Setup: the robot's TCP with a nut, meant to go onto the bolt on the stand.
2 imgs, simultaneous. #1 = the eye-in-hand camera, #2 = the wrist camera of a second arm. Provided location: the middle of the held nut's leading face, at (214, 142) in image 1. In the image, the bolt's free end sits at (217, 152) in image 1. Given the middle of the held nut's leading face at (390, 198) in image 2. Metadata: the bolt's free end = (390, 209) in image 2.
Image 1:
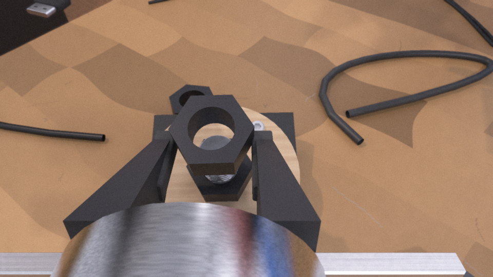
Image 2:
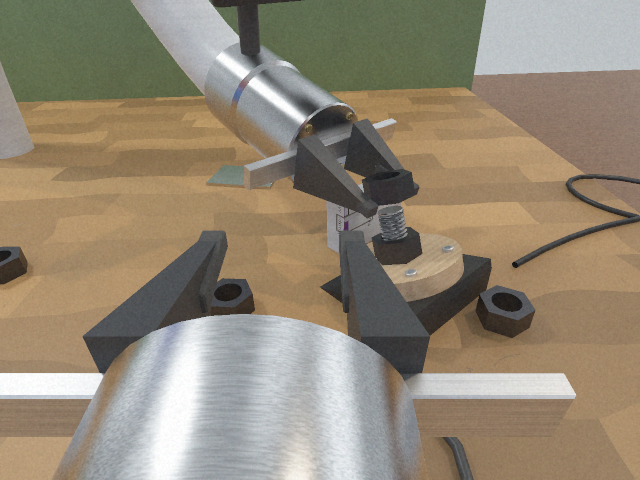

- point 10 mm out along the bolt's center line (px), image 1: (215, 142)
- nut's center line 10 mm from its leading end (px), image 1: (212, 132)
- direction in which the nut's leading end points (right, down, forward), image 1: [0.00, 0.39, 0.92]
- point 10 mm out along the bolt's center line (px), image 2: (387, 193)
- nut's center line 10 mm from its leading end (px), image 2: (387, 181)
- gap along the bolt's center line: 7 mm
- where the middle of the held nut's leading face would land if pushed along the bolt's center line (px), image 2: (392, 209)
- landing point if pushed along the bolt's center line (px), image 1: (216, 149)
